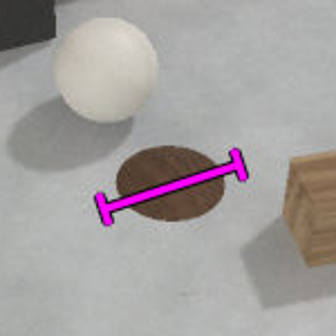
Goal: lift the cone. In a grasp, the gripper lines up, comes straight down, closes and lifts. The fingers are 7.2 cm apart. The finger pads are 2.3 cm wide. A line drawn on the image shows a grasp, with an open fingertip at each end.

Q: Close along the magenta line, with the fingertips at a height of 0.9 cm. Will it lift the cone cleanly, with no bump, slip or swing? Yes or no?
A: No
